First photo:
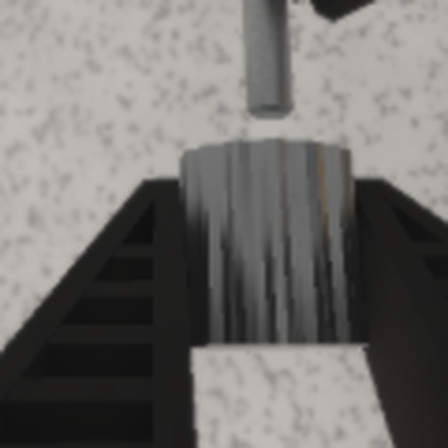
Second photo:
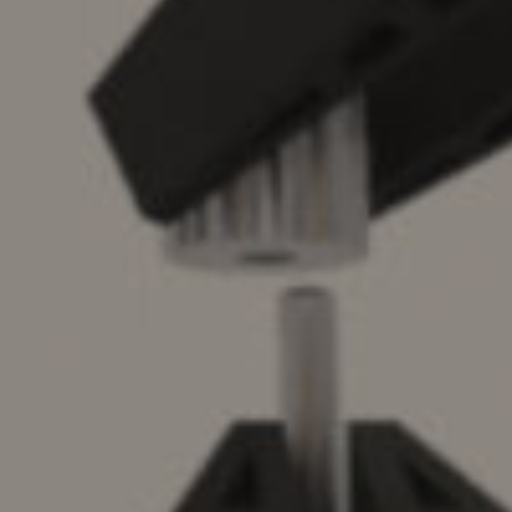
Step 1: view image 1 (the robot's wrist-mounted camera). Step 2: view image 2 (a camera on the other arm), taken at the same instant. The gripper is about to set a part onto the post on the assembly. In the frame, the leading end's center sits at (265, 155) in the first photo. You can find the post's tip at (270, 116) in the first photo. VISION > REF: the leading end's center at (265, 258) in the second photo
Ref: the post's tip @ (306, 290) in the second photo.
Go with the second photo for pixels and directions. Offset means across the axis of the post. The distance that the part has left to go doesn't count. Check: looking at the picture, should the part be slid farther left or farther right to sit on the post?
Farther right

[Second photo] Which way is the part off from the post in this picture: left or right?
left

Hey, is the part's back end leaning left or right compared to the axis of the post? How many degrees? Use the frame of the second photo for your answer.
0°

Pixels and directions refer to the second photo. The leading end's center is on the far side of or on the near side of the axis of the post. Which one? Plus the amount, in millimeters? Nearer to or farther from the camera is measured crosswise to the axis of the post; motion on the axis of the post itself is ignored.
Far side, 3 mm

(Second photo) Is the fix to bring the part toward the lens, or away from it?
Toward the lens, 3 mm.
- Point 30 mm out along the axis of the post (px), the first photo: (287, 422)
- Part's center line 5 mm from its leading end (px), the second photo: (264, 205)
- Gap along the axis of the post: 3 mm
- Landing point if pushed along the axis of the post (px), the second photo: (266, 295)
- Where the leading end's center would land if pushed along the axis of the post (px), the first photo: (263, 124)
